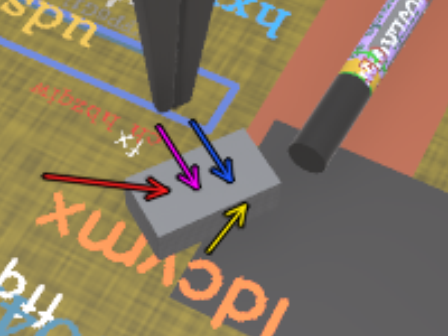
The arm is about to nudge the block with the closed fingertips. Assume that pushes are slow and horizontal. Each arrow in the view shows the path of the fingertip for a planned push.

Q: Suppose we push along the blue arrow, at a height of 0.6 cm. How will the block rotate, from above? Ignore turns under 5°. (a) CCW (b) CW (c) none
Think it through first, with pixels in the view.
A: The push goes from [192, 121] to [230, 180].
In the view, it goes mostly down.
The center of mass is at [201, 193].
The push's line passes right of the center of mass.
Pushing down, right of the center of mass, turns it clockwise.
Answer: b
